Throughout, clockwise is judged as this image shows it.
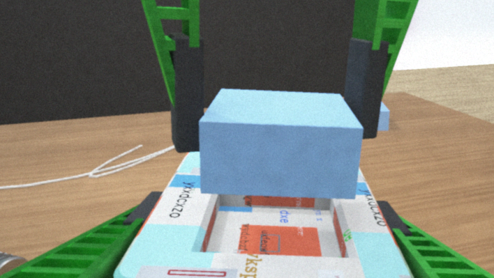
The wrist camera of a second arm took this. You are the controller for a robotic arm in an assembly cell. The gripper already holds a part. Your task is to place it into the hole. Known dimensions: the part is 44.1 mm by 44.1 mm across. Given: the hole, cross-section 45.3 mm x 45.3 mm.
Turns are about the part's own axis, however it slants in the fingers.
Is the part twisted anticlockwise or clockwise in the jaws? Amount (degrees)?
21 degrees clockwise

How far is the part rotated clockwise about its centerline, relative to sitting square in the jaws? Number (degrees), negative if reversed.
21
